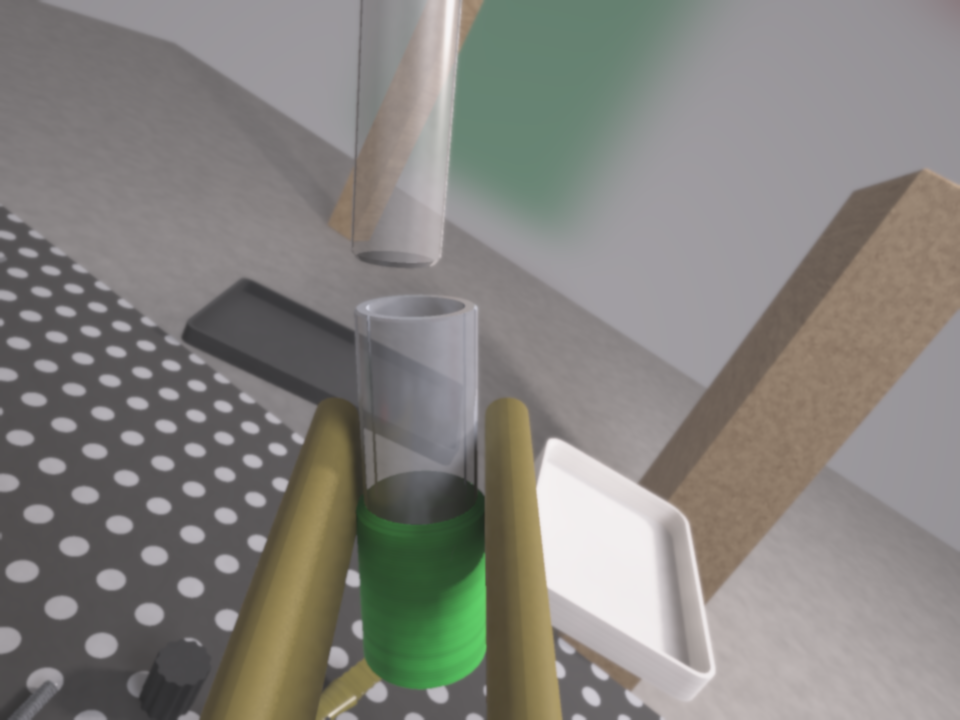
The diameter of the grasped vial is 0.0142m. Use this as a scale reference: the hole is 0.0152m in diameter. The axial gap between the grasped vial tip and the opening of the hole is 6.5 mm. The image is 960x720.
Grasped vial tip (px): (395, 259)
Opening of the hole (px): (416, 306)
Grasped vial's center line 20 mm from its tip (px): (403, 126)
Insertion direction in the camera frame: [0.00, 0.96, 0.28]
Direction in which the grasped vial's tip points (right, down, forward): [-0.10, 0.94, 0.33]
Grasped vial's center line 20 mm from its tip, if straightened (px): (391, 126)
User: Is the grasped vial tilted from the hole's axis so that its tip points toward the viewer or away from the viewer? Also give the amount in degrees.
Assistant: Away, 4 degrees
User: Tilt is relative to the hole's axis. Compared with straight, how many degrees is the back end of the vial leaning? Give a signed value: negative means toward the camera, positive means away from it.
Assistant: -4°
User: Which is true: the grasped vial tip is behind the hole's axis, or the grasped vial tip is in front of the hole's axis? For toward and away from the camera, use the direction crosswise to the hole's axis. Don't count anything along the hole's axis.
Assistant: Behind
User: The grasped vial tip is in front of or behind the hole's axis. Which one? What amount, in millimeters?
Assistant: Behind, 5.6 mm
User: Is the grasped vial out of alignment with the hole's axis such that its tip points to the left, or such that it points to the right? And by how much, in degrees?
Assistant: Left, 5 degrees
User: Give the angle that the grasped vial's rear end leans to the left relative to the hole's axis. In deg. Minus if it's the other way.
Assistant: -5
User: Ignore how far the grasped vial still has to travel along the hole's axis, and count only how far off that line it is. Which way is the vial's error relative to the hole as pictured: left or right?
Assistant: Left
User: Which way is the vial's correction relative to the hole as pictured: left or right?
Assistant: Right
